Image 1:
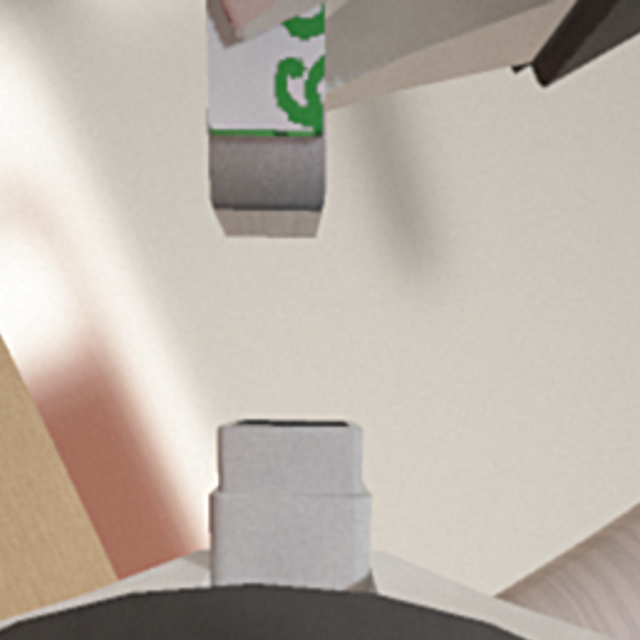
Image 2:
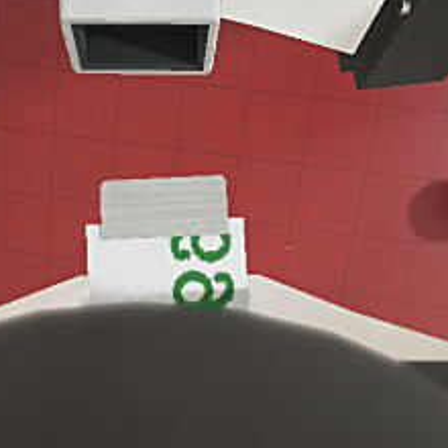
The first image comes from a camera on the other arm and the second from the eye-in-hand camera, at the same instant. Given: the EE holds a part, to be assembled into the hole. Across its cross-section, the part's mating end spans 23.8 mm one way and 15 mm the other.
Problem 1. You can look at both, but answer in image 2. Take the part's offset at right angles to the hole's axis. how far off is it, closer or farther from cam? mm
farther, 3.2 mm

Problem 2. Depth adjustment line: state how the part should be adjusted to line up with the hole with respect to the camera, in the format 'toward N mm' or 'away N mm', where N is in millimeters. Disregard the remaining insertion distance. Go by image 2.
toward 3.2 mm

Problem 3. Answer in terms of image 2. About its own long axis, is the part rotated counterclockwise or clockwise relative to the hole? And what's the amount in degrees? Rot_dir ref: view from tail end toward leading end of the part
2° counterclockwise

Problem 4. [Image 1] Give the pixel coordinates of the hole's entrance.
(292, 422)

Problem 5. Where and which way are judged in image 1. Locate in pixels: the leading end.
(269, 225)

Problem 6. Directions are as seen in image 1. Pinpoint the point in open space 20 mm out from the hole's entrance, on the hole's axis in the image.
(292, 289)

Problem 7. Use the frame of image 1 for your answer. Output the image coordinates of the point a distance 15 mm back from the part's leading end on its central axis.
(268, 106)

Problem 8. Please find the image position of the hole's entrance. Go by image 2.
(141, 48)

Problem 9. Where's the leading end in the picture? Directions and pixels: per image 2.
(163, 189)

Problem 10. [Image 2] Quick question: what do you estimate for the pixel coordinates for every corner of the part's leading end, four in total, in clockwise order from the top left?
(103, 180), (222, 175), (217, 197), (111, 202)

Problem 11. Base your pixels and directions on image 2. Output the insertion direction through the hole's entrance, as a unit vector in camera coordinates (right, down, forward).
[0.00, -0.99, 0.10]

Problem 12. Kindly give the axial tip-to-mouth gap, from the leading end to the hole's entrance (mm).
28.1

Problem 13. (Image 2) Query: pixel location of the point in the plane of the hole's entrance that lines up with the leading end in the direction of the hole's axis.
(163, 57)

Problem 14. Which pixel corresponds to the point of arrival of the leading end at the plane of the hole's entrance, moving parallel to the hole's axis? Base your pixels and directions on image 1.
(270, 423)
